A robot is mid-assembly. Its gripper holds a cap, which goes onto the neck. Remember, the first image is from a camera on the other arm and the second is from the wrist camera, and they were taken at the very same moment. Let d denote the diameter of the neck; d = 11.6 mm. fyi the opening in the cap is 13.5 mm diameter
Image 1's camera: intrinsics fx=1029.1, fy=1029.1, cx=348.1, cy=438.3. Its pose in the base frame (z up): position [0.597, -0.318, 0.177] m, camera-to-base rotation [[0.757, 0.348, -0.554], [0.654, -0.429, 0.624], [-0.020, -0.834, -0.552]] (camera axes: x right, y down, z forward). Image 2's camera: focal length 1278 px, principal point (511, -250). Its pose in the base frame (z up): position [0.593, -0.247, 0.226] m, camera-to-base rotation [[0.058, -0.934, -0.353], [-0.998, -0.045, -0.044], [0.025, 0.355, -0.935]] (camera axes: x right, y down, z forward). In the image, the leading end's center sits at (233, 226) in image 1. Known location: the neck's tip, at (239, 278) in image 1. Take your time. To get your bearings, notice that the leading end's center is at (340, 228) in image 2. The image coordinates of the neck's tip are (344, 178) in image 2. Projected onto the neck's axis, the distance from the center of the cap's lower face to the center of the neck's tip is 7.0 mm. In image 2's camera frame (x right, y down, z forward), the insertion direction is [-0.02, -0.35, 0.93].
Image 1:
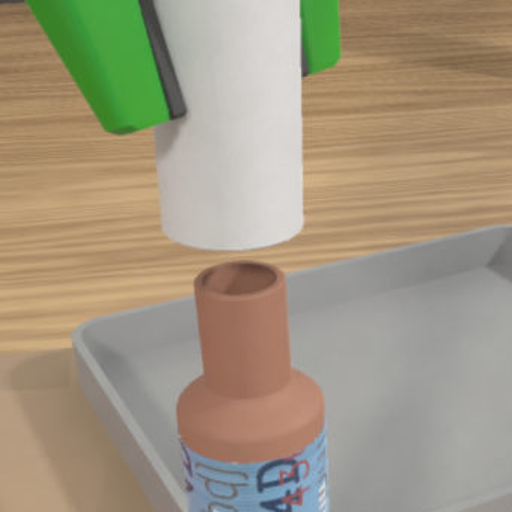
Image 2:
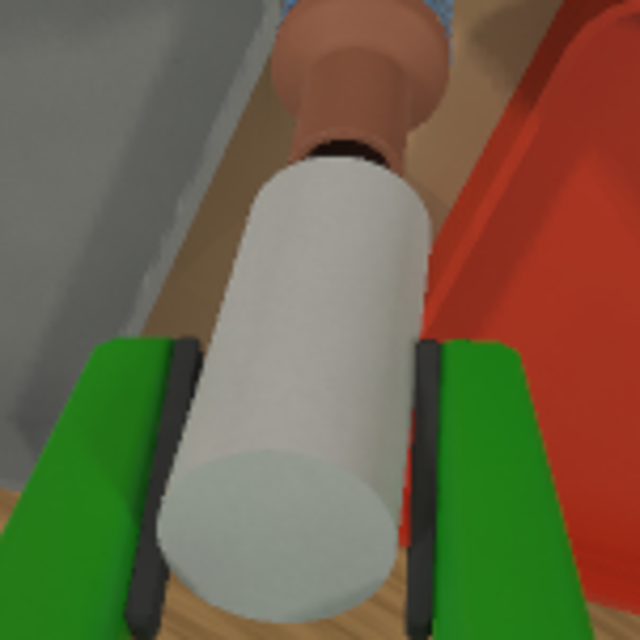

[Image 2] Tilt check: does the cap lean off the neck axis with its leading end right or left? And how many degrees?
2.5° right
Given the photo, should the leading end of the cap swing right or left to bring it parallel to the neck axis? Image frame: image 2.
left
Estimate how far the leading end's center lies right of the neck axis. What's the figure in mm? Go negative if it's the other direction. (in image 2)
0.3
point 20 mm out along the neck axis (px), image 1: (225, 118)
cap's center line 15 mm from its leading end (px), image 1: (226, 100)
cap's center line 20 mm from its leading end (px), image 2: (304, 405)
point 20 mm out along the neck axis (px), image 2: (321, 337)
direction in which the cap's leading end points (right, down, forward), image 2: [0.02, -0.35, 0.94]
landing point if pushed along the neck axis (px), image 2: (347, 179)
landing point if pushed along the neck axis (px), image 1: (237, 279)
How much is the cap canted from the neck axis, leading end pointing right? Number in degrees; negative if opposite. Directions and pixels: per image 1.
-1.9
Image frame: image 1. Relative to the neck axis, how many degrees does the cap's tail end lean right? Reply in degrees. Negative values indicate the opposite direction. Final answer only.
1.9
